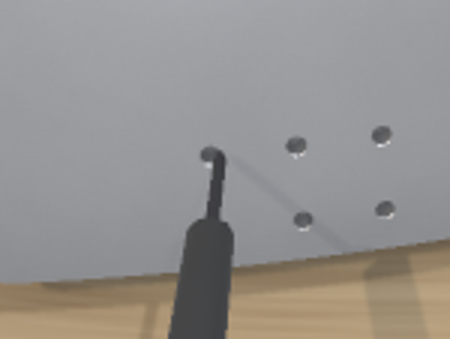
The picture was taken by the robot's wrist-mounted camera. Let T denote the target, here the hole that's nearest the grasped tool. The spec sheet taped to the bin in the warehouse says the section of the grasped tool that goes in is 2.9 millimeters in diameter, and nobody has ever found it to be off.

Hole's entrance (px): (210, 156)
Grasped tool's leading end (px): (221, 151)
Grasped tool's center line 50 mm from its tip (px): (205, 270)
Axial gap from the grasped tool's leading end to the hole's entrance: 0.13 cm
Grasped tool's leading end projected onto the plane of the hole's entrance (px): (221, 148)
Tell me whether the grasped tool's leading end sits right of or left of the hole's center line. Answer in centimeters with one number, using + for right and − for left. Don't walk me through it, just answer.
0.25
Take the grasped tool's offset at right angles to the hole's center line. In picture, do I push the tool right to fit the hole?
No
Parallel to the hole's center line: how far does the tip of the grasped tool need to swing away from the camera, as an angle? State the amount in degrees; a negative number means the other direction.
0
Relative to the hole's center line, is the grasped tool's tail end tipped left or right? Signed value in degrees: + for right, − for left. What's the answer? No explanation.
-4
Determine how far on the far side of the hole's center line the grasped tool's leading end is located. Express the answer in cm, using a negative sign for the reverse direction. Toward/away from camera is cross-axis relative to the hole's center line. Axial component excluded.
-0.19
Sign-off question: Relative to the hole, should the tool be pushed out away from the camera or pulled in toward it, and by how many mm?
Out away from the camera, 1.9 mm
